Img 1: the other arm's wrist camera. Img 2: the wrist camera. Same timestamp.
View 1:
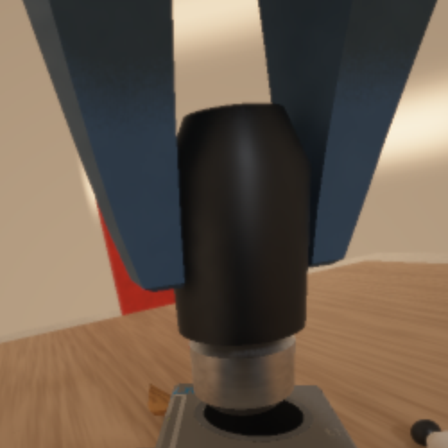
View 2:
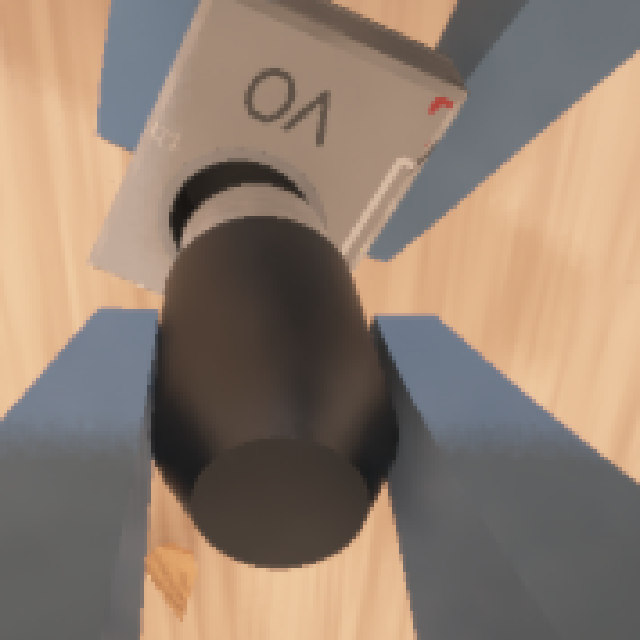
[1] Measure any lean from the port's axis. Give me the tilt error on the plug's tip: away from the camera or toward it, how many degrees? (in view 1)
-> Away from the camera, 5°
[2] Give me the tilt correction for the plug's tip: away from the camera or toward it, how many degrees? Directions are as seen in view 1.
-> Toward the camera, 5°
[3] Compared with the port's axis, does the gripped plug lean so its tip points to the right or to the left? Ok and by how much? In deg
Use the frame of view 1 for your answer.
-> Right, 4°
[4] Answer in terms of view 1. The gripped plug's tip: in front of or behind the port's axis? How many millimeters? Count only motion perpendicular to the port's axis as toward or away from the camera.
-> In front, 0.5 mm
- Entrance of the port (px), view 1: (252, 412)
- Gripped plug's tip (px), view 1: (243, 398)
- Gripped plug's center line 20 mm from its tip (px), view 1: (239, 287)
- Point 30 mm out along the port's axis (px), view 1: (262, 240)
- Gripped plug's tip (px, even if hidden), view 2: (252, 240)
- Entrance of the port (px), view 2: (240, 225)
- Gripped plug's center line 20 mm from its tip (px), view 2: (262, 332)
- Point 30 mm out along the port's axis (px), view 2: (218, 376)
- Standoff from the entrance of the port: 3.0 mm
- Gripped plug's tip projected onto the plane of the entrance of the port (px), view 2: (254, 228)
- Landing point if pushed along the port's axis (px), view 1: (243, 413)
